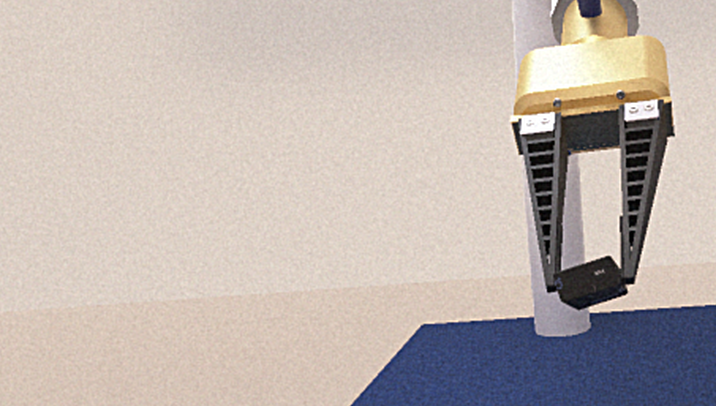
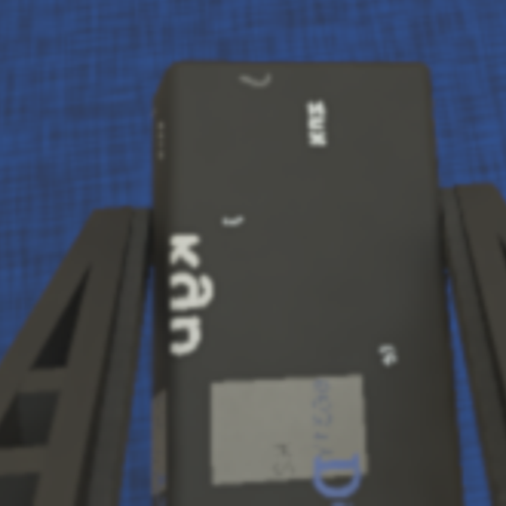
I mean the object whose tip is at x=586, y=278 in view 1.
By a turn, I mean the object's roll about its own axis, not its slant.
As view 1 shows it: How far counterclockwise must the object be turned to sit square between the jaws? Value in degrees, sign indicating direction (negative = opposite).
-12
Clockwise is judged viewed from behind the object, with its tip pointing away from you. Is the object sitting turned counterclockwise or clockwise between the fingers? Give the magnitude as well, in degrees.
Clockwise, 12°
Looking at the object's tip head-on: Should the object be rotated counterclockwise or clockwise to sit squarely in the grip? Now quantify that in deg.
Clockwise, 12°
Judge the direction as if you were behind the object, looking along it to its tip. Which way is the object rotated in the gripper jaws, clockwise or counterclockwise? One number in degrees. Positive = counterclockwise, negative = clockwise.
-12
